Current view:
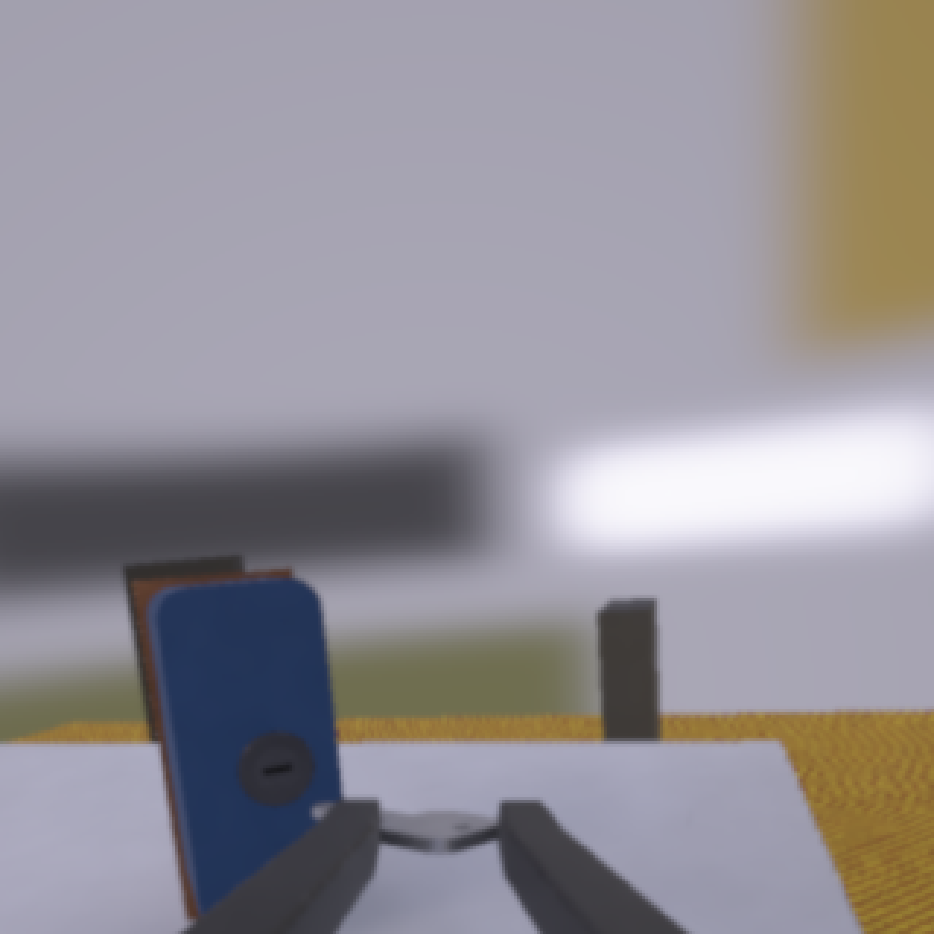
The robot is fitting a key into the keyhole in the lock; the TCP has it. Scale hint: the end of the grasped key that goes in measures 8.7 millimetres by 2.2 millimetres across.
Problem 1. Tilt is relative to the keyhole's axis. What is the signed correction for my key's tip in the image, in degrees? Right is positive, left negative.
24°
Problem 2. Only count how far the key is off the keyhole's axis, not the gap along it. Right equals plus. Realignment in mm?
1.8 mm
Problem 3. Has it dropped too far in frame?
No
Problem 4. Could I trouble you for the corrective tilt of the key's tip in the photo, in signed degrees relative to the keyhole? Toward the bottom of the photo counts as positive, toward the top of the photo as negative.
-5°
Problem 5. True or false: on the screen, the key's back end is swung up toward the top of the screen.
True
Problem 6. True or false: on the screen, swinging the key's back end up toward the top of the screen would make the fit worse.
True
